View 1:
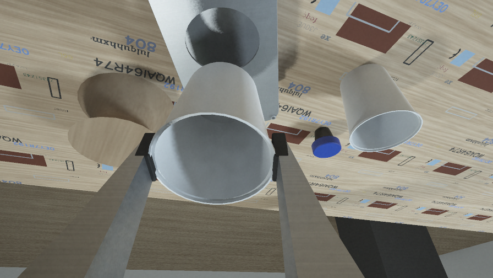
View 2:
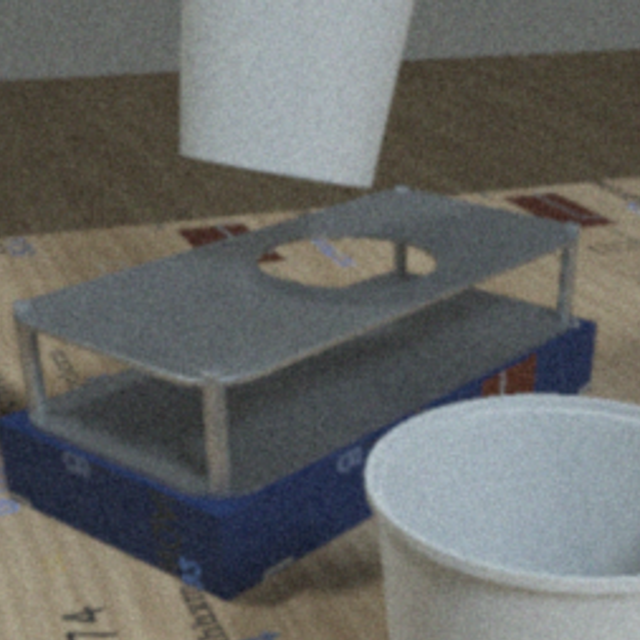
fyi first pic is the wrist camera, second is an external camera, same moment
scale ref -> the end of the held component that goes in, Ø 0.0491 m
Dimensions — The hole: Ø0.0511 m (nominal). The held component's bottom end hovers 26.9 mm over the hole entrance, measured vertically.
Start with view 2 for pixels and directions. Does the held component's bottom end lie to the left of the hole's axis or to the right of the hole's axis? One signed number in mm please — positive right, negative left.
-18.4

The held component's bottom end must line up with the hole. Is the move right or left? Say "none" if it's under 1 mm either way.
Right

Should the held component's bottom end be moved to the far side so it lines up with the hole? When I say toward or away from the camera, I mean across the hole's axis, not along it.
Yes

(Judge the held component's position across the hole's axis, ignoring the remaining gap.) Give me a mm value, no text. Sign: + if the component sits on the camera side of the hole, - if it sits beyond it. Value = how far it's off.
14.0

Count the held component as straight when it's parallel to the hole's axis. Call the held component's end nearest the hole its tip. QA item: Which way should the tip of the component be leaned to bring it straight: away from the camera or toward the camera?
The tip should be leaned 12° away from the camera.

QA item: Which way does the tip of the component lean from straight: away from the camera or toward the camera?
The tip leans 12° toward the camera.
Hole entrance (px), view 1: [222, 43]
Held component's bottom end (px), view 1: [222, 95]
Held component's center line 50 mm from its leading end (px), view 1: [216, 140]
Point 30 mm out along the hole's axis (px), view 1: [222, 72]
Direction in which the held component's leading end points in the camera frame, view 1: [0.00, -0.64, 0.77]
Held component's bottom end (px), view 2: [276, 170]
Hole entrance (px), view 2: [347, 258]
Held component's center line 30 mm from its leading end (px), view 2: [291, 45]
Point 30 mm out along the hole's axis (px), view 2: [346, 146]
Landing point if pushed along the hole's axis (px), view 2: [280, 274]
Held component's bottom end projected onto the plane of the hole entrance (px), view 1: [222, 69]
